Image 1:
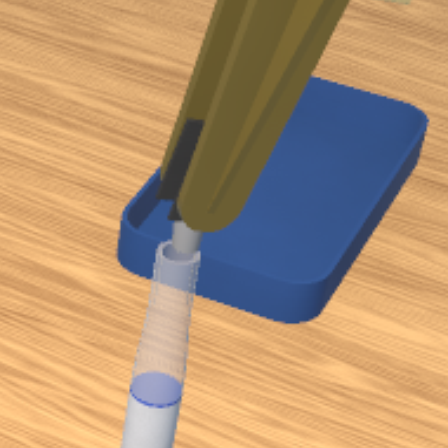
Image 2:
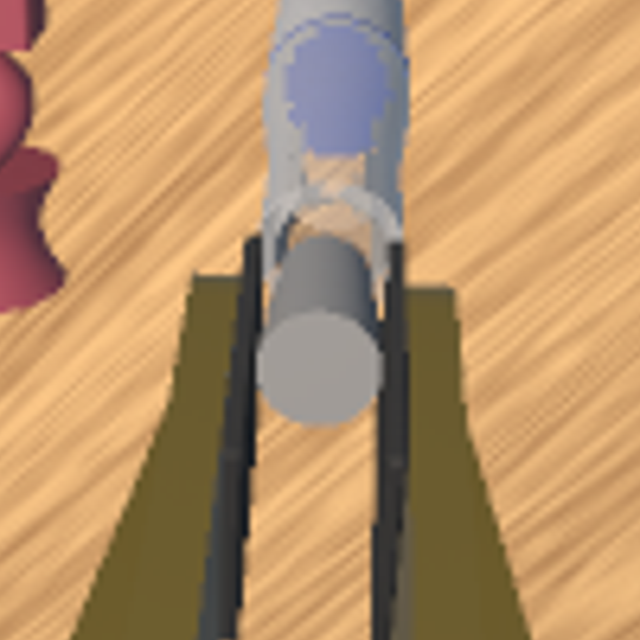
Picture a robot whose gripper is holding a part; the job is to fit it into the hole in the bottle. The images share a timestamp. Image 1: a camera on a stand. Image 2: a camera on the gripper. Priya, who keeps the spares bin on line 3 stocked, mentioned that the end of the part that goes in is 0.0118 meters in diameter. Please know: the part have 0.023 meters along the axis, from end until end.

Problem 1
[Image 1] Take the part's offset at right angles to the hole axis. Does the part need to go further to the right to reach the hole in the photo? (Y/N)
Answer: N
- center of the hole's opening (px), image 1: (178, 252)
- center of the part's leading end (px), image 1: (185, 246)
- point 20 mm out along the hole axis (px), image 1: (186, 206)
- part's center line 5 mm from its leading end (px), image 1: (187, 234)
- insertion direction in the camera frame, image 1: [-0.04, 0.72, 0.69]
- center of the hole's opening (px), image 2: (330, 251)
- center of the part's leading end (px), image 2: (325, 278)
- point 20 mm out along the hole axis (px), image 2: (327, 323)
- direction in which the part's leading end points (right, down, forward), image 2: [0.06, -0.48, 0.88]
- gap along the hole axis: 3.0 mm
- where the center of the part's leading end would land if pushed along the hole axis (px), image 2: (325, 267)
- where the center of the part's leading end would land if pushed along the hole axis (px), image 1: (184, 252)
